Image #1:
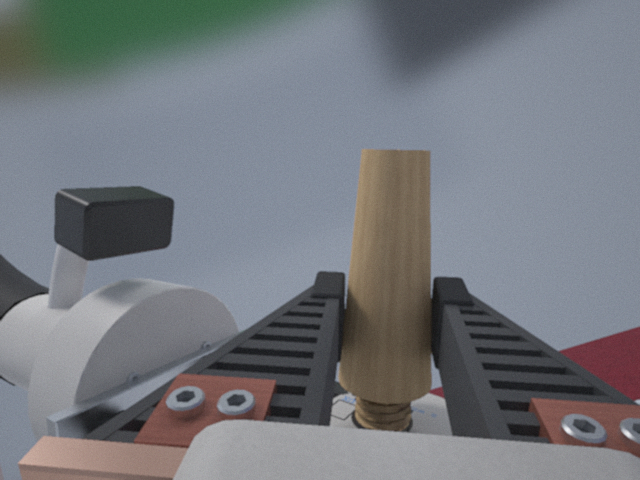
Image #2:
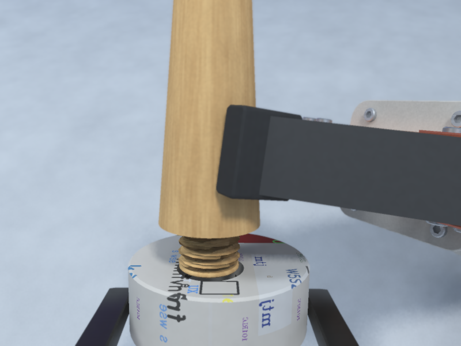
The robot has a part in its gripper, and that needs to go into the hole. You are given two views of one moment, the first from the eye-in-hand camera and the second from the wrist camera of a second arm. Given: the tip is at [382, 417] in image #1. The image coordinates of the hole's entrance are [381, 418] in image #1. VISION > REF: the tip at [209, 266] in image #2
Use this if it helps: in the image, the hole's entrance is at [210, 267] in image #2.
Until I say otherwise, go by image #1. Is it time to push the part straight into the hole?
Yes. It's lined up and straight, so guide it straight in.
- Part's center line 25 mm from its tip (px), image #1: [386, 334]
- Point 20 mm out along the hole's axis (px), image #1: [385, 352]
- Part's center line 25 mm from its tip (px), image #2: [210, 171]
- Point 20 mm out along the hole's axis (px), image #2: [211, 191]
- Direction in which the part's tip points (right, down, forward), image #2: [-0.02, 0.99, 0.17]
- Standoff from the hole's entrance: 0.2 mm
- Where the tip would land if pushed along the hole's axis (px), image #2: [209, 267]
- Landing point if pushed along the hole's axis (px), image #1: [382, 418]

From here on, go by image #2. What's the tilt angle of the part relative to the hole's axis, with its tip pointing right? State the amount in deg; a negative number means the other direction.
-0.4
